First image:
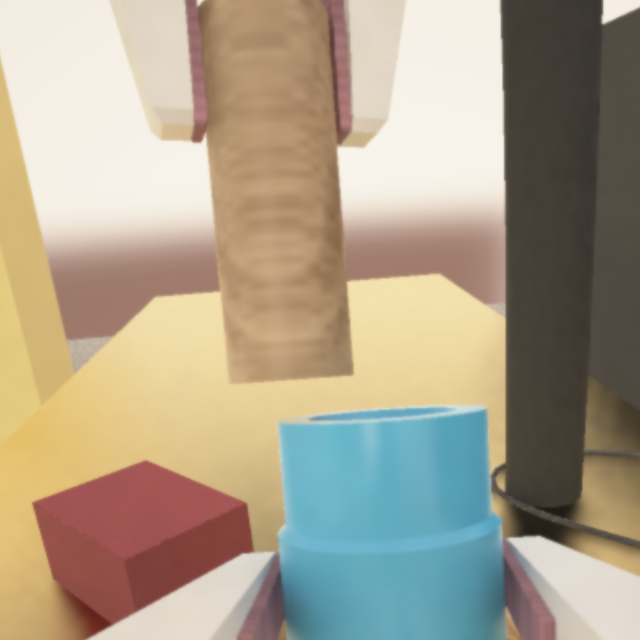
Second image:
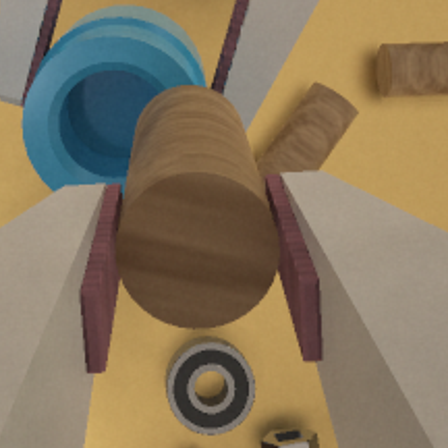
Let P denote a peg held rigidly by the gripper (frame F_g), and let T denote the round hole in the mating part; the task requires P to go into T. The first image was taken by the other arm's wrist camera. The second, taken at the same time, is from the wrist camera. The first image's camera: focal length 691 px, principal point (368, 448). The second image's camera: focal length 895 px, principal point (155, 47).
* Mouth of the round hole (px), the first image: (381, 413)
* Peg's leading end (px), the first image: (292, 379)
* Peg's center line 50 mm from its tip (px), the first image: (266, 73)
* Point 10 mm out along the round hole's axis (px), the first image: (377, 356)
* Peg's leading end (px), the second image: (189, 138)
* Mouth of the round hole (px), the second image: (113, 126)
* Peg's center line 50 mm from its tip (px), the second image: (195, 229)
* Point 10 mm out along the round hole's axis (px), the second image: (109, 139)
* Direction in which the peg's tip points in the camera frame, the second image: [0.02, -0.15, 0.99]
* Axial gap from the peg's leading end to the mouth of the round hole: 7.1 mm
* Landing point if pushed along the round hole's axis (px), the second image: (189, 130)
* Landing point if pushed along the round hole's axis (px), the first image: (295, 420)
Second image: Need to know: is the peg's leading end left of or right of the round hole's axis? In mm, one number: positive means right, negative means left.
15.3
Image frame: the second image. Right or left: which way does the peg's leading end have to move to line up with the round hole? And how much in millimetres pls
Left, 15.3 mm
